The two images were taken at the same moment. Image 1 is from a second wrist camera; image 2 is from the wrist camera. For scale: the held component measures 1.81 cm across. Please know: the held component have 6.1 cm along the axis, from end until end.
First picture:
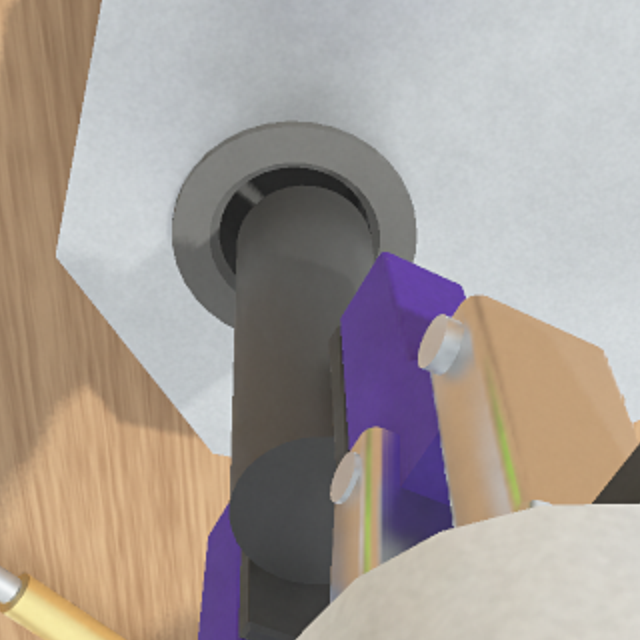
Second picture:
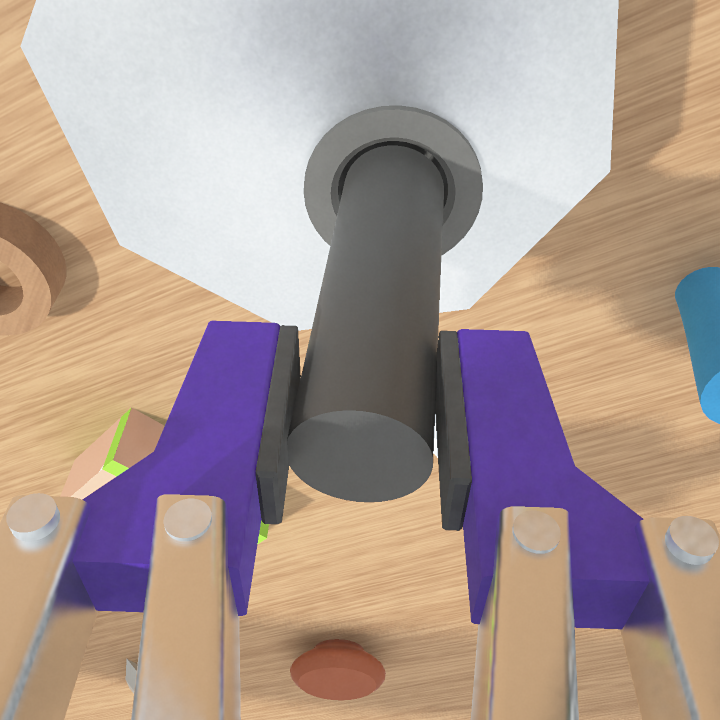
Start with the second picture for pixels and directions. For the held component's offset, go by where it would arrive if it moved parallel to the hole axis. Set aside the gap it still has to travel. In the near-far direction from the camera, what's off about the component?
It's too near the camera.
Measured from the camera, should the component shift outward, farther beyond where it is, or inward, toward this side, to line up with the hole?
Outward
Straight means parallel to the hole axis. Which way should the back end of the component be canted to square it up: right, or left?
It should be canted right.
